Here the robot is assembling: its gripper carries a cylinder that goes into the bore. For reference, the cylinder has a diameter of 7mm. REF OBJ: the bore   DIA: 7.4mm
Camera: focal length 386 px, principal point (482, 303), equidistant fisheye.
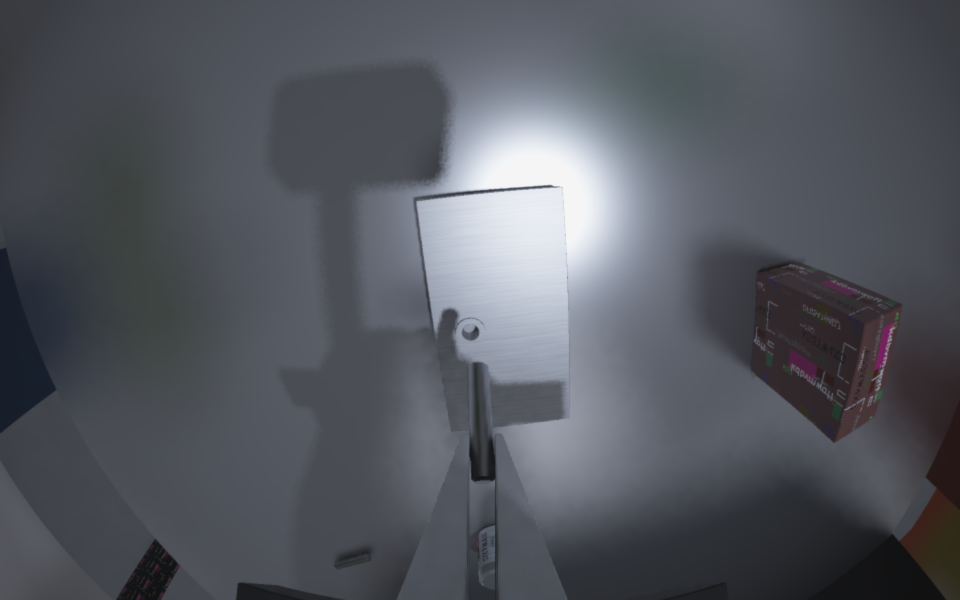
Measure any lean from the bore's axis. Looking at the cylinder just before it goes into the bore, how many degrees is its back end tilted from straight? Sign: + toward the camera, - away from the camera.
-34°

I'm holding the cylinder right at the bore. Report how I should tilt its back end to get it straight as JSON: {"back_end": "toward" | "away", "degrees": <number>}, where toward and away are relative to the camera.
{"back_end": "toward", "degrees": 34}

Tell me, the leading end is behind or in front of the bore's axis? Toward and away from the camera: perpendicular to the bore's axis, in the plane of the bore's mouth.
in front

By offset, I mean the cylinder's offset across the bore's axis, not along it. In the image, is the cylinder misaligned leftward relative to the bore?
No

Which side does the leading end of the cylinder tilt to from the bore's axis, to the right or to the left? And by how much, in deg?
left, 1°

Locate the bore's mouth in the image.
(470, 332)

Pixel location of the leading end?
(477, 364)

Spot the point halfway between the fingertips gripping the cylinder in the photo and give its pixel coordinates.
(482, 435)

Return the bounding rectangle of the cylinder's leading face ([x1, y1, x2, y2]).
[470, 361, 485, 368]

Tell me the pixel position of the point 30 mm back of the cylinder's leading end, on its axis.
(482, 454)

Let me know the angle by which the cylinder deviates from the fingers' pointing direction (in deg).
3°

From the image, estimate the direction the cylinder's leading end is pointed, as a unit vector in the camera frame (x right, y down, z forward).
[-0.05, -0.79, 0.61]

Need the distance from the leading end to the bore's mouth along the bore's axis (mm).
48 mm

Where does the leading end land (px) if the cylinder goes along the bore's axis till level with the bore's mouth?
(475, 314)

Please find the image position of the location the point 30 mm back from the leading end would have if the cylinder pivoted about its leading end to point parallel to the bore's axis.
(480, 419)
